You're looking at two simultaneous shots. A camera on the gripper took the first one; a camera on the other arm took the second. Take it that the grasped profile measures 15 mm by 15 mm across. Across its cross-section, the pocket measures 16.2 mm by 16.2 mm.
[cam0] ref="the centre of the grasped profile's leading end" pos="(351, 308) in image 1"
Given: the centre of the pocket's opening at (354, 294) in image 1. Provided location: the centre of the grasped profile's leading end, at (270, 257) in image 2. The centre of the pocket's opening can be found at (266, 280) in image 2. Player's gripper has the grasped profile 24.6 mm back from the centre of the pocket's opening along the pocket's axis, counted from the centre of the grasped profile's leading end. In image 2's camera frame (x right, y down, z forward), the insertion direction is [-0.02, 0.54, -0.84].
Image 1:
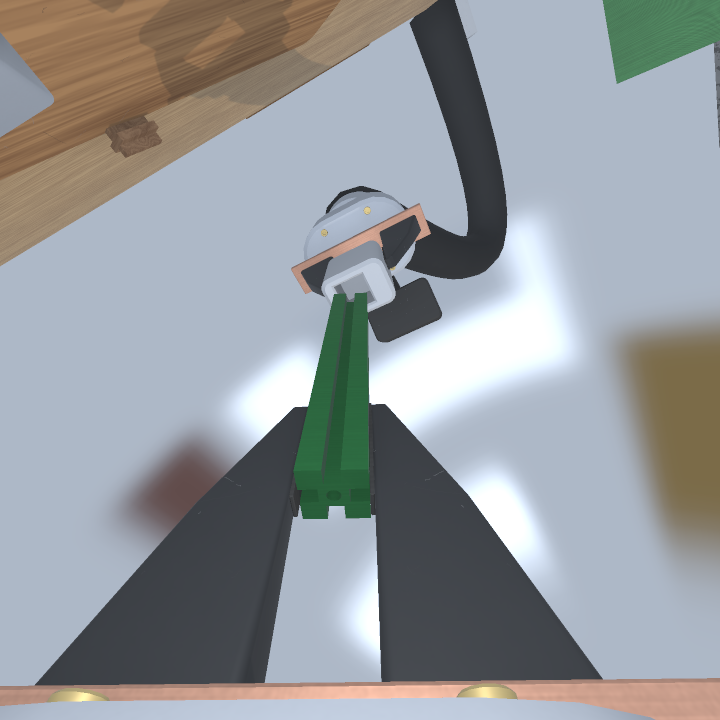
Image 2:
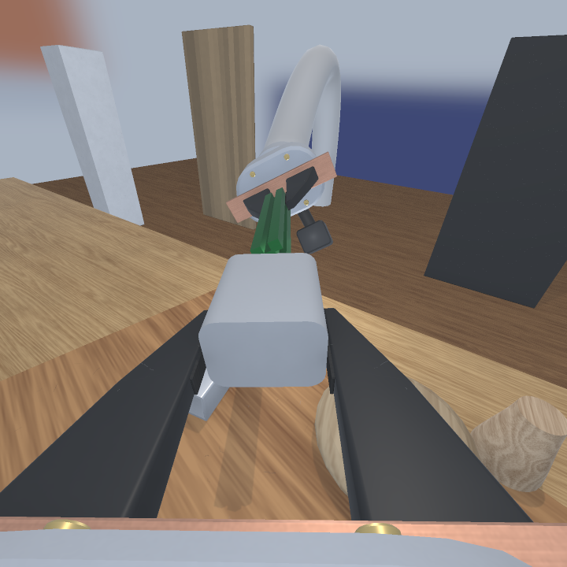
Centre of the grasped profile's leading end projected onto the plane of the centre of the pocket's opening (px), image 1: (352, 290)
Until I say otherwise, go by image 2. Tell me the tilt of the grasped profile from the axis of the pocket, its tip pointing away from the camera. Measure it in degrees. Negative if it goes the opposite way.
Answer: -0.9
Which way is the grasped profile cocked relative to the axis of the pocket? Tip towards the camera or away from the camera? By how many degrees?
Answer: Towards, 0.9°
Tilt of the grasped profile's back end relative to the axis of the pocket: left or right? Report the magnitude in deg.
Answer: Left, 0.1°
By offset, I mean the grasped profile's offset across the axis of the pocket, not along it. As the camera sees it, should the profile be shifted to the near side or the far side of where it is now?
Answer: the near side
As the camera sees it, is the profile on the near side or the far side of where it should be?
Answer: the far side
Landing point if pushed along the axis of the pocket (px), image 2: (267, 284)
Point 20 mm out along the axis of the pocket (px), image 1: (353, 309)
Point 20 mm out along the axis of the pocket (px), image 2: (269, 257)
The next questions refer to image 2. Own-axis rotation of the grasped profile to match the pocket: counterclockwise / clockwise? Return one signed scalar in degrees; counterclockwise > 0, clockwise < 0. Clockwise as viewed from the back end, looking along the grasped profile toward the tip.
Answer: +23.3
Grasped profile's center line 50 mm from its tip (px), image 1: (346, 363)
